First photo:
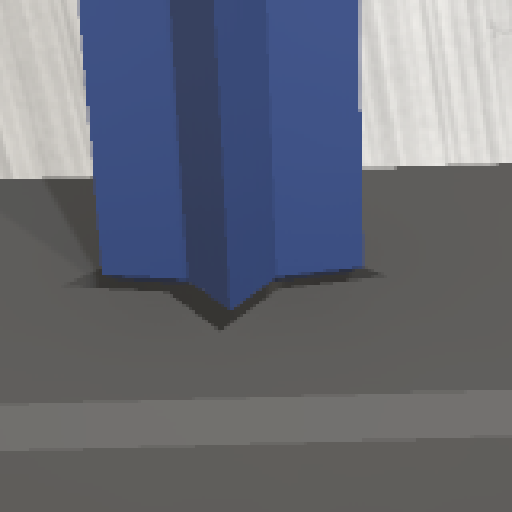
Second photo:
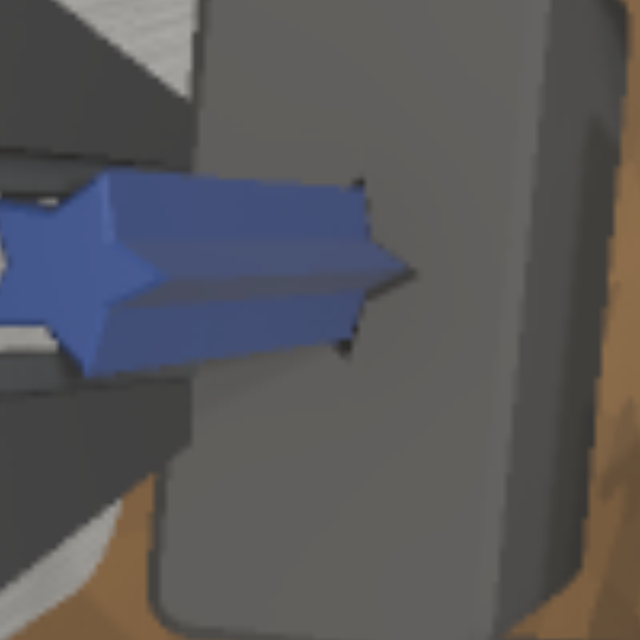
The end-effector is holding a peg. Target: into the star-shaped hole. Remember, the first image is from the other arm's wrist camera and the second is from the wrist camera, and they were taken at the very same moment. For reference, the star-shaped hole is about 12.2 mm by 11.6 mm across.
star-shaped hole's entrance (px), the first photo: x=224, y=260
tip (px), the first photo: x=233, y=261
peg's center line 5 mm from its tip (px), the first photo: x=227, y=131
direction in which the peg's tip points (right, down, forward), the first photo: [0.03, 0.81, 0.59]
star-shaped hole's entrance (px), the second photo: x=325, y=266
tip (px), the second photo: x=333, y=261
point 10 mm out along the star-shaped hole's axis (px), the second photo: x=292, y=267
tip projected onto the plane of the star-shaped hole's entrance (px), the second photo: x=334, y=261
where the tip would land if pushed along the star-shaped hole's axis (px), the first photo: x=234, y=265
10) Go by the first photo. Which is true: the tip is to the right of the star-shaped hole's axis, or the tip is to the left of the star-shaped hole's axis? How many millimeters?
0.3 mm right
